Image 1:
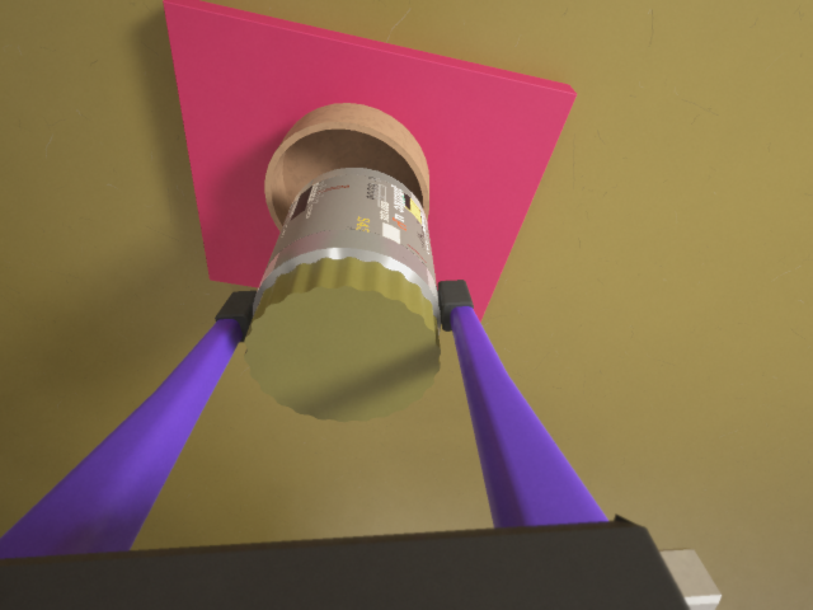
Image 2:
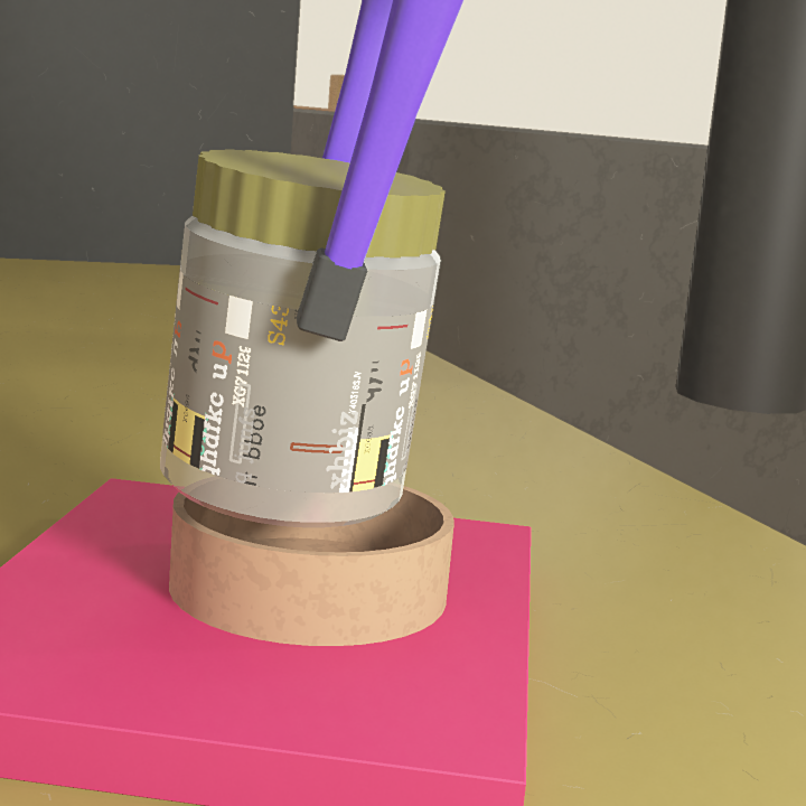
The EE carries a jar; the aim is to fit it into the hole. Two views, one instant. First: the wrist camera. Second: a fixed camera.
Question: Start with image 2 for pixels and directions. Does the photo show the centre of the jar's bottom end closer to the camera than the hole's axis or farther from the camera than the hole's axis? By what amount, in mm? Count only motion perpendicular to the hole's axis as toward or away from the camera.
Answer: 5 mm closer
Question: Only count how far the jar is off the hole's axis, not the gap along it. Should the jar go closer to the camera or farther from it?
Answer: Farther
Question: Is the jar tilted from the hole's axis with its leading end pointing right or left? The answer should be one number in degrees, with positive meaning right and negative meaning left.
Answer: -3
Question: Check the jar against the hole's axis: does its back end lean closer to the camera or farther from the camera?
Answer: closer
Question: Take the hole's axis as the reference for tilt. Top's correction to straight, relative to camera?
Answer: 4° away from the camera.
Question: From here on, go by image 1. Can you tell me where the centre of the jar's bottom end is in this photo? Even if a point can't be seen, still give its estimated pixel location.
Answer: (358, 232)
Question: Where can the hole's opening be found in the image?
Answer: (347, 205)
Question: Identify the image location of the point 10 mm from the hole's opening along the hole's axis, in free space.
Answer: (343, 219)
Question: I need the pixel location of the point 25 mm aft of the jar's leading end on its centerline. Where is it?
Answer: (354, 269)
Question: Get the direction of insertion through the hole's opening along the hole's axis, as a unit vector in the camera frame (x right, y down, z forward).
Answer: [0.03, -0.67, 0.74]
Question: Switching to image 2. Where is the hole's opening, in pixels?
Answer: (314, 508)
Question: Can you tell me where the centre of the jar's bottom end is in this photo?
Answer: (281, 482)
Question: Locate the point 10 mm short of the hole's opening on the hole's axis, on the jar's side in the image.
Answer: (318, 465)
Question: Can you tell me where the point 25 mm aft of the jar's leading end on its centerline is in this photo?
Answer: (296, 373)
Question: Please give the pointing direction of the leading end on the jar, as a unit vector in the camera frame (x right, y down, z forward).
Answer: [-0.15, 0.95, 0.28]
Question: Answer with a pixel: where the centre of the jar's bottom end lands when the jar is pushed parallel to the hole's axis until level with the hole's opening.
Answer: (279, 512)
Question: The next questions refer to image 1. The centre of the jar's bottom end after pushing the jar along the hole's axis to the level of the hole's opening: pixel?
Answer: (361, 223)
